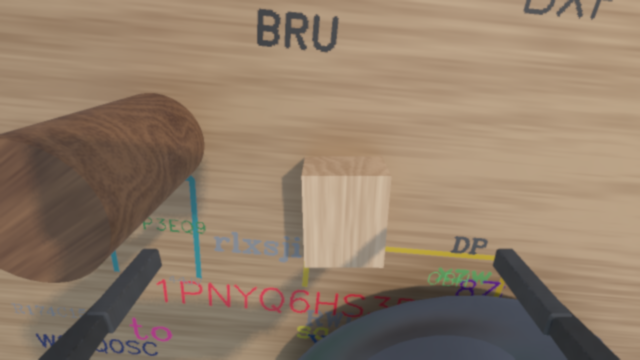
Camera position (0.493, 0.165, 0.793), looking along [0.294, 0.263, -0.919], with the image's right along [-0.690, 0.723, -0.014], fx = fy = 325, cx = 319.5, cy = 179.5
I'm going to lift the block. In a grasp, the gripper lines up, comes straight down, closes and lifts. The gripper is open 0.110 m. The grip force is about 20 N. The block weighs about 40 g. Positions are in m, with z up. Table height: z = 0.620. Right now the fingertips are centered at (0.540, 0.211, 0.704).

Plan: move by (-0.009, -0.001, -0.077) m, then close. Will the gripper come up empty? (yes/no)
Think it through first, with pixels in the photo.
Open fingertips: (233, 159) and (437, 158)
Their height above the table: 0.006 m
Way in: clear.
The fingers overlap it by 0.022 m from their tips.
They meet a corner or a slope.
That's too steep for friction to hold.
Answer: yes
